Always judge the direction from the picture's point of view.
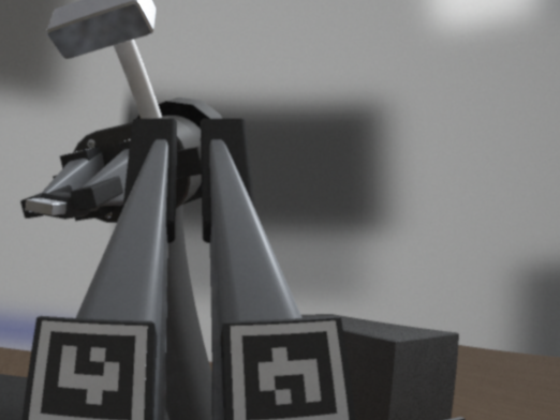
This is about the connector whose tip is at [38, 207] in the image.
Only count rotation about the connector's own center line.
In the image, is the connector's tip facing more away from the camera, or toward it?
Toward

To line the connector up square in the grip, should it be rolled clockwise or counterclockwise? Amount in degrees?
Counterclockwise, 17 degrees
